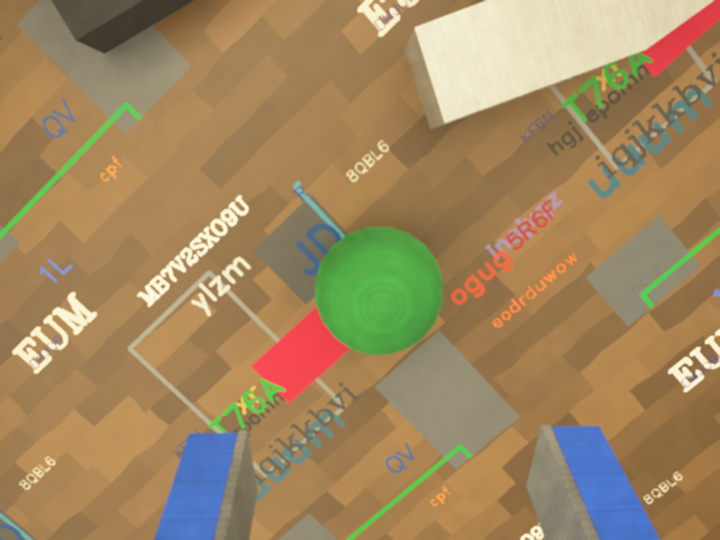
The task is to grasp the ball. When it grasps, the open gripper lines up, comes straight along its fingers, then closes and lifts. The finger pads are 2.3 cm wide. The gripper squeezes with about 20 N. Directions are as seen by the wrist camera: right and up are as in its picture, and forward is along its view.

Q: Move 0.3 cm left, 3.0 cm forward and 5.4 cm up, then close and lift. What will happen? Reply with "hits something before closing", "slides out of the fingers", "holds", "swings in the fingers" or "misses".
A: holds

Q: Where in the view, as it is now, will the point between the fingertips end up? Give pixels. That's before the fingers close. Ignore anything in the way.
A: [378, 250]
